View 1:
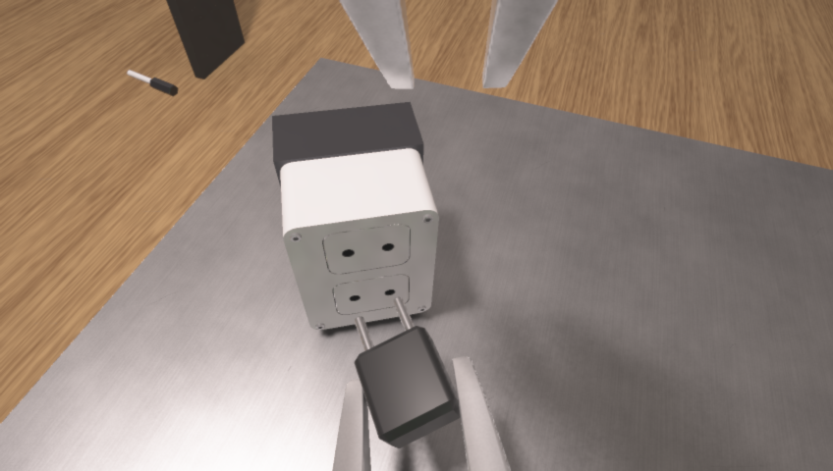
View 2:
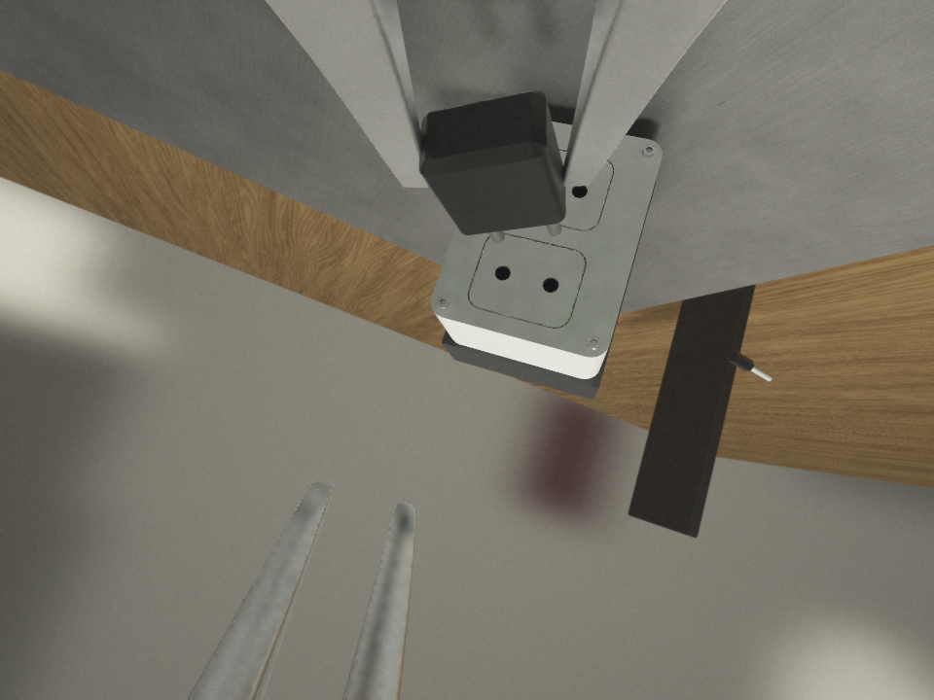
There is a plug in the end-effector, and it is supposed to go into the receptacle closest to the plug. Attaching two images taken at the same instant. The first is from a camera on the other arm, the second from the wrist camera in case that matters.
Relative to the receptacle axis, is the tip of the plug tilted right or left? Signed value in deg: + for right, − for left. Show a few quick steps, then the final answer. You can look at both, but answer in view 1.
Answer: Tip at (377, 308)
50 mm back along its center line: (419, 415)
If it were straight, that would be at (398, 422)
The difference has a component of 22.4 px right
At about 2.65 px/mm, that's 22.4 / 2.65 = 8.5 mm
Its tail end leans asin(8.5 / 50) = 10° that way, so its tip points left
Final answer: -10

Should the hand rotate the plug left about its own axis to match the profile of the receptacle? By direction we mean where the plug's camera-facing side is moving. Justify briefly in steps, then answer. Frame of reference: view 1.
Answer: Across its tip, its midline runs from (354, 320) to (401, 297)
Matched to the receptacle, that would run from (352, 317) to (402, 300)
So it's rolled about 17° left
Final answer: no

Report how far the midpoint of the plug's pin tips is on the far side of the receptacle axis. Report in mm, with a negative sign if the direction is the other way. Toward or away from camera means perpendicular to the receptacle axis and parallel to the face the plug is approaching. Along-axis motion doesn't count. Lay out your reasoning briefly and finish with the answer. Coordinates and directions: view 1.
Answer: View 1: tip at (377, 308), receptacle at (368, 250)
View 2: tip at (526, 234), receptacle at (526, 279)
Let g be the gap along the axis, d the offset away from view 1's camera, and s the offset to the right in view 1
s ≈ -0.4 mm
In view 1 it looks 26.3 mm out along the axis: 0.8 g + 0.6 d = 26.3
In view 2 it looks 14.5 mm out along the axis: 0.36 g + 0.87 d + 0.32 s = 14.5
Solving: g = 29.4 mm, d = 4.7 mm
Final answer: 4.7

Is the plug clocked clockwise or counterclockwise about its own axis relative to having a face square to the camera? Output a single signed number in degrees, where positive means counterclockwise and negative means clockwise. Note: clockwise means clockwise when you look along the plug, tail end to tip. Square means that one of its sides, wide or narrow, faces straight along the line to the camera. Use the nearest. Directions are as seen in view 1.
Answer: 9
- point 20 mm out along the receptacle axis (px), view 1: (374, 285)
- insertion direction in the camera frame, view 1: [-0.21, -0.76, 0.61]
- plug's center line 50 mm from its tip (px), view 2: (484, 141)
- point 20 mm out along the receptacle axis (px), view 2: (523, 258)
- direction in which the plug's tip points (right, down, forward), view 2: [0.31, 0.27, 0.91]
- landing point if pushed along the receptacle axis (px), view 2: (530, 268)
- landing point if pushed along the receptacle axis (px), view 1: (368, 255)

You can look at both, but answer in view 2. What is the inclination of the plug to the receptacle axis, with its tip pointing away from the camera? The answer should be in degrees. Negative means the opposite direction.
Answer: -3

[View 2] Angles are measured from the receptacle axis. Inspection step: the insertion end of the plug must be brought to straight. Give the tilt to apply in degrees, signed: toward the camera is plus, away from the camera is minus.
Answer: -3°
